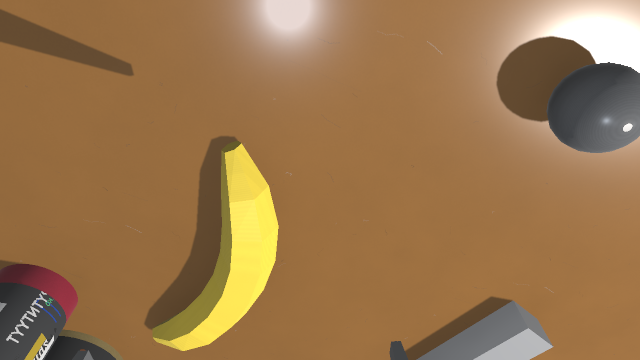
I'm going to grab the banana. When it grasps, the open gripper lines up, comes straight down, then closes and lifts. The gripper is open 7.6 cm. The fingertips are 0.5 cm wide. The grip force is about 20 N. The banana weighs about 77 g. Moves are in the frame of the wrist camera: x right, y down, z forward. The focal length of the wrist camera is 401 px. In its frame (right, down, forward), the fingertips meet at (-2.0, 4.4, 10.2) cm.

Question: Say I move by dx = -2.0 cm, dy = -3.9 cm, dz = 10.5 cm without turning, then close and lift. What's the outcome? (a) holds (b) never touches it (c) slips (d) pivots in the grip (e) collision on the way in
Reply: a
